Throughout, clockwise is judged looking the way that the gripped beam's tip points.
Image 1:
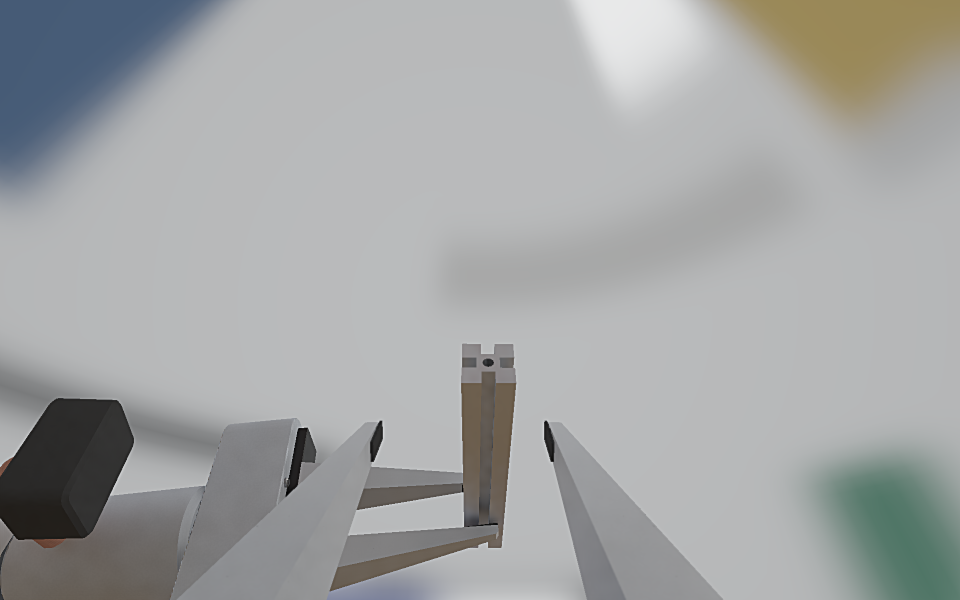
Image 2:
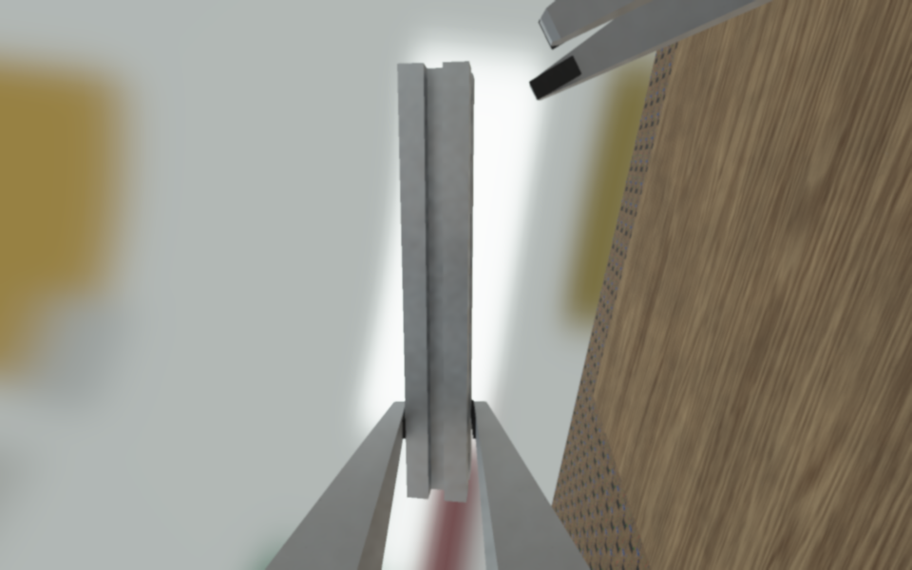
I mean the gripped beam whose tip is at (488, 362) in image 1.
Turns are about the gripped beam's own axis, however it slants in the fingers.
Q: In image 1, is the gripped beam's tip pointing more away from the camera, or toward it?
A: toward
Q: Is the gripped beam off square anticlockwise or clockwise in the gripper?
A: anticlockwise
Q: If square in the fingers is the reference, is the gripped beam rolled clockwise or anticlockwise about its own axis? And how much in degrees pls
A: 7° anticlockwise
